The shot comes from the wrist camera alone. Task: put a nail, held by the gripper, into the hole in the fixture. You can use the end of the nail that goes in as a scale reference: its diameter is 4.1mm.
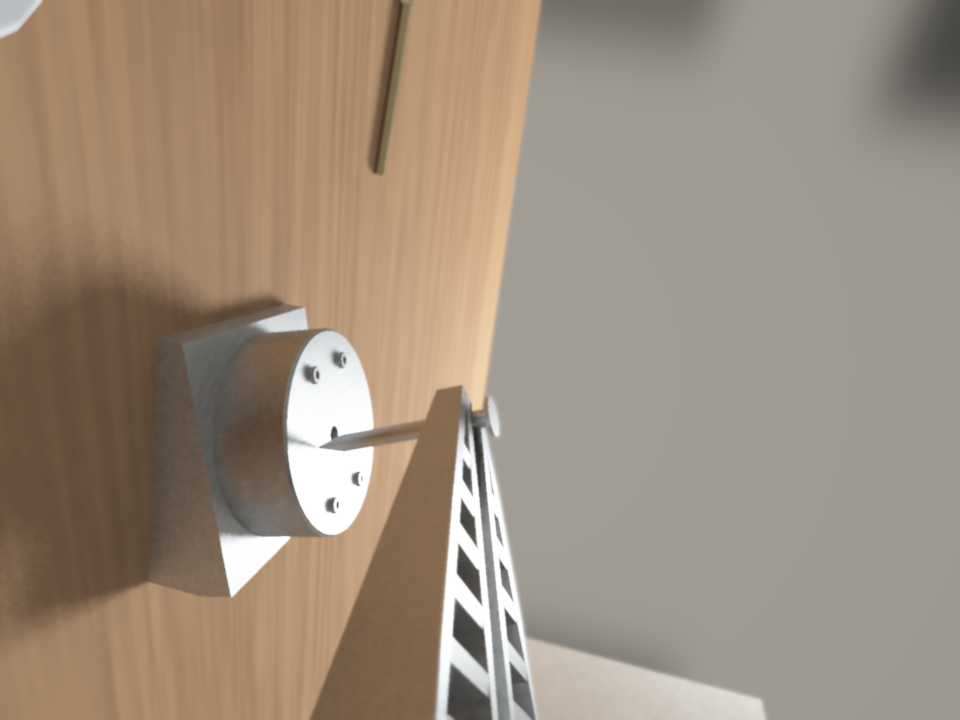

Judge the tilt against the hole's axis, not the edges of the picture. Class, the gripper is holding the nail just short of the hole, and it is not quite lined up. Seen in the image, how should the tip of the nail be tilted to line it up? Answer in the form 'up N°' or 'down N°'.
up 7°

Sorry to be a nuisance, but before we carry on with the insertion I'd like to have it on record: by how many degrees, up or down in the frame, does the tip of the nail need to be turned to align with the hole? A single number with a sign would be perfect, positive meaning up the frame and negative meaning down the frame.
+7°

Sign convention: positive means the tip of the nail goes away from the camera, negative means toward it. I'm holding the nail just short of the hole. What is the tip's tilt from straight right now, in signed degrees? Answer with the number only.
2

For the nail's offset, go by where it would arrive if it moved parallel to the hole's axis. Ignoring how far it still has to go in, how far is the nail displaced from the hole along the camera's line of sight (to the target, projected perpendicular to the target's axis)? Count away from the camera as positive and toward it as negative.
-9.0 mm

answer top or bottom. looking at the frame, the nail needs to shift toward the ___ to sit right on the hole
top

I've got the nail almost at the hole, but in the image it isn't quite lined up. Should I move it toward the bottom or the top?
top

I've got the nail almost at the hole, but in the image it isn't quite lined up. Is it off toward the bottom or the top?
bottom
